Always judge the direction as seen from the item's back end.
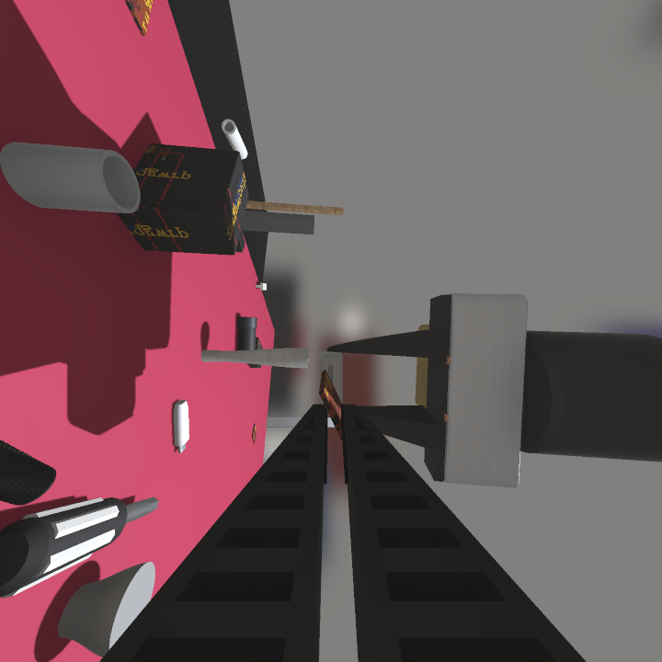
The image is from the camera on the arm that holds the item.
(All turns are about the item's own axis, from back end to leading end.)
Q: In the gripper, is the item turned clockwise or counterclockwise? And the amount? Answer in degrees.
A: counterclockwise, 25°
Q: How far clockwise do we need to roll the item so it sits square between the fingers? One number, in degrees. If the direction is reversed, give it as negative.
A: 25
